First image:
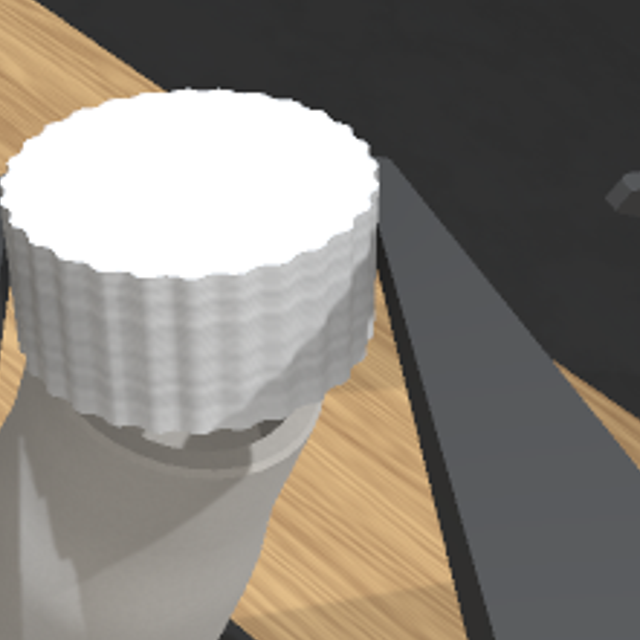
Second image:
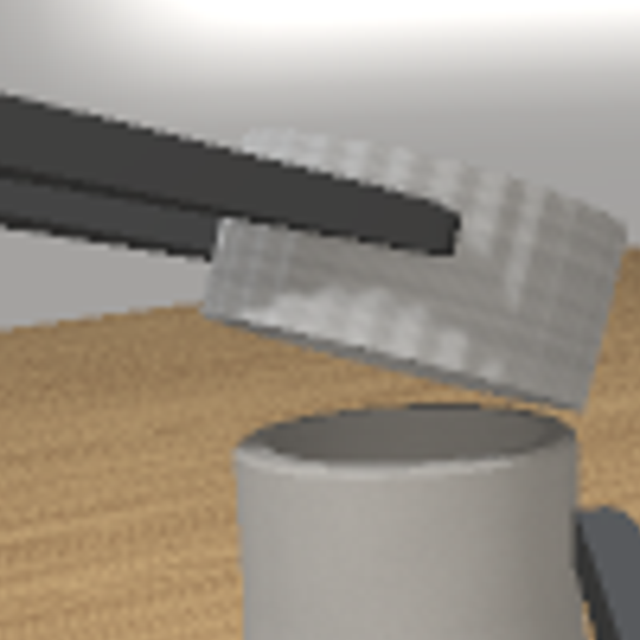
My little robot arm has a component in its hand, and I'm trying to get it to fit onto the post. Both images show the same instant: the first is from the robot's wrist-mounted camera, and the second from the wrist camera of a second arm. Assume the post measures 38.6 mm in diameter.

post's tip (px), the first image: (183, 350)
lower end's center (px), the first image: (195, 317)
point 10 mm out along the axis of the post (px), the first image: (204, 299)
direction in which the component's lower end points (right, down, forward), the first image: [0.05, 0.86, 0.51]
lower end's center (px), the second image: (391, 363)
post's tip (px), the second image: (405, 434)
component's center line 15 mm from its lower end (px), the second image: (423, 233)
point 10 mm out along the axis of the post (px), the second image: (400, 346)
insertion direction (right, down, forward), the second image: [0.07, 0.97, 0.25]
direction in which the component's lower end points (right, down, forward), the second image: [-0.24, 0.97, 0.07]
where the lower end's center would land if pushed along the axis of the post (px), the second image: (395, 433)
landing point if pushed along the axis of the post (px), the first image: (179, 358)

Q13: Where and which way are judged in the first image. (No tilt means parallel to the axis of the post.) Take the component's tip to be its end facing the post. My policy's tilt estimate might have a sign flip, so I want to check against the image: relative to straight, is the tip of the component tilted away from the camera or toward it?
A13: The tip is tilted toward the camera.

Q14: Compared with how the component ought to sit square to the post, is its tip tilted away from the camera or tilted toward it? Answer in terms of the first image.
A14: Toward it

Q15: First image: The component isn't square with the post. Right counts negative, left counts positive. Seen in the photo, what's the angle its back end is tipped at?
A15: 19.5°

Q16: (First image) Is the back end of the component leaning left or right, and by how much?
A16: Left, 19.5°

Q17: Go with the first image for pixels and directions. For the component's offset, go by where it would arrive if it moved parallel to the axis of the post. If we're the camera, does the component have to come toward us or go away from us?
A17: away from us

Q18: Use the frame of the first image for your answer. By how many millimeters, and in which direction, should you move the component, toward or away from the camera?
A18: 2 mm away from the camera

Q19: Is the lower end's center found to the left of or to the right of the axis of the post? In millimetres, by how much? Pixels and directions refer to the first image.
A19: 0 mm
